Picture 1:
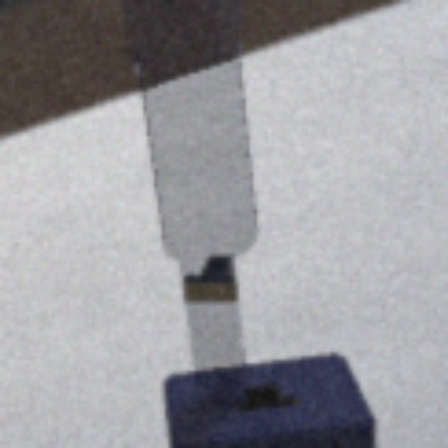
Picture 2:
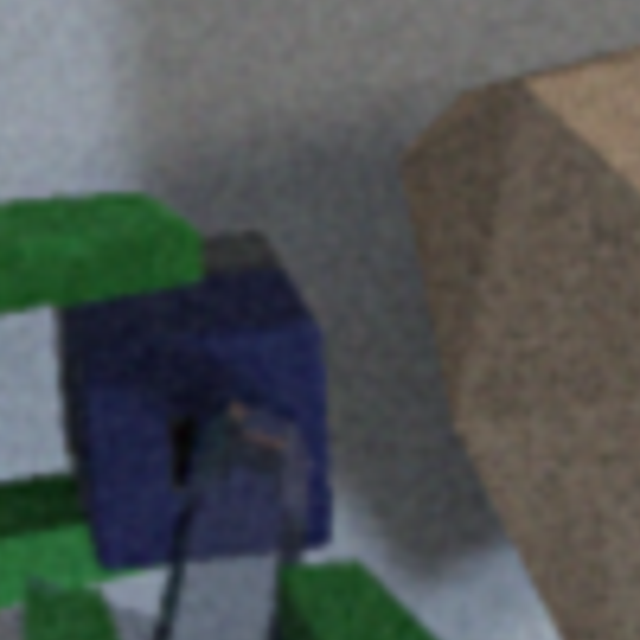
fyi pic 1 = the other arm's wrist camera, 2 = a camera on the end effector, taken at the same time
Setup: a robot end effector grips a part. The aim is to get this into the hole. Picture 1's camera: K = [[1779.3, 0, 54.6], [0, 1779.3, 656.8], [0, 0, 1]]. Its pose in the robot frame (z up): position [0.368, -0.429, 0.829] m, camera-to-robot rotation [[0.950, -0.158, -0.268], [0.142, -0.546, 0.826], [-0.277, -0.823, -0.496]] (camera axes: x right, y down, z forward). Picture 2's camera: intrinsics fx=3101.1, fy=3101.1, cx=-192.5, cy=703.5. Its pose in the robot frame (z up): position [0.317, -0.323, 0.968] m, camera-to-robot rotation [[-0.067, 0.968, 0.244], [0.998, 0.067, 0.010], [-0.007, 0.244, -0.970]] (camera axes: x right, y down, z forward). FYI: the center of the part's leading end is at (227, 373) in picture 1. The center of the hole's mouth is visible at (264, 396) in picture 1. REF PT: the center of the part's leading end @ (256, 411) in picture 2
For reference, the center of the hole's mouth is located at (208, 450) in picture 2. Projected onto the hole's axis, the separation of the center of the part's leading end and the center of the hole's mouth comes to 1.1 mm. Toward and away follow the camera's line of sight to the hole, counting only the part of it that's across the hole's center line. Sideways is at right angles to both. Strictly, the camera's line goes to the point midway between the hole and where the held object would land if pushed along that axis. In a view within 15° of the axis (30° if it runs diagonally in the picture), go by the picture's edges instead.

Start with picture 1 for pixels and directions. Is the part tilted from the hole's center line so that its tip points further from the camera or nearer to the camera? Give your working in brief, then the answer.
If it were straight, the part would be seen about 68° from end-on
It's seen about 57° from end-on
Its rear end leans 68 - 57 = 11° nearer to the camera, so its tip points further from the camera
Answer: Further

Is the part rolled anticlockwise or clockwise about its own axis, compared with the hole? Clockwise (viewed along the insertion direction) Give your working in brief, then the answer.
Across its tip, its midline runs from (203, 372) to (251, 375)
Matched to the hole, that would run from (202, 378) to (252, 369)
So it's rolled about 23° clockwise
Answer: Clockwise

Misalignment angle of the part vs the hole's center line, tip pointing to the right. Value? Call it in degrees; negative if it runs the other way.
2

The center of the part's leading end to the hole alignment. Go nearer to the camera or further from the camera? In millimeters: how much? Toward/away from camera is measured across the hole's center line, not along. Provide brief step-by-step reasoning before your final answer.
Picture 1: tip at (227, 373), hole at (264, 396)
Picture 2: tip at (256, 411), hole at (208, 450)
Let g be the gap along the axis, d the offset away from picture 1's camera, and s the offset to the right in picture 1
s ≈ -2.9 mm
In picture 1 it looks 2.1 mm out along the axis: 0.92 g + 0.39 d = 2.1
In picture 2 it looks 3.8 mm across the axis (right is positive): 0.92 d - 0.39 s = 3.8
Solving: g = 1.1 mm, d = 2.9 mm
Answer: 2.9 mm nearer

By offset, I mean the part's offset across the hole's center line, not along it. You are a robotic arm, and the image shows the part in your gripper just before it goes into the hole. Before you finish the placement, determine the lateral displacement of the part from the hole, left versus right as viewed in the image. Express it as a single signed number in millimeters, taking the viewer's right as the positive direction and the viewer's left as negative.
-2.9 mm
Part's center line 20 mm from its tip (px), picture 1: (199, 148)
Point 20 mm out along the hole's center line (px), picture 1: (247, 150)
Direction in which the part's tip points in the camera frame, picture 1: [0.17, 0.74, 0.65]
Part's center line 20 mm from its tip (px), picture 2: (242, 505)
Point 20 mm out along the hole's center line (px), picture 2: (254, 558)
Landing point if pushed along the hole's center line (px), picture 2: (254, 406)
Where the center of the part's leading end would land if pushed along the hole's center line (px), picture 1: (228, 386)
